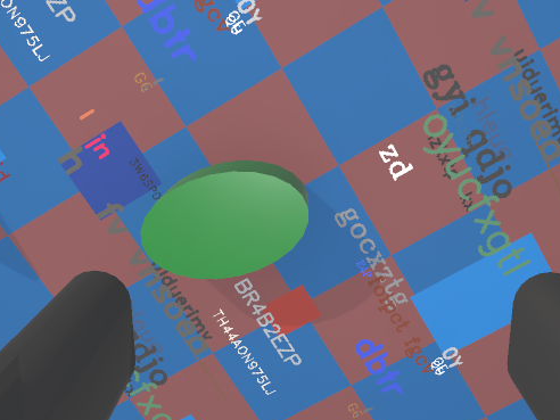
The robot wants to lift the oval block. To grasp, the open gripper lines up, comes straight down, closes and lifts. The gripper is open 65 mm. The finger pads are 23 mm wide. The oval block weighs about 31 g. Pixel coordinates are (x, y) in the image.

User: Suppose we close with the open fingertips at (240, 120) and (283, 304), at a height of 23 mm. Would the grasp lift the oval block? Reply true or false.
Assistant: false
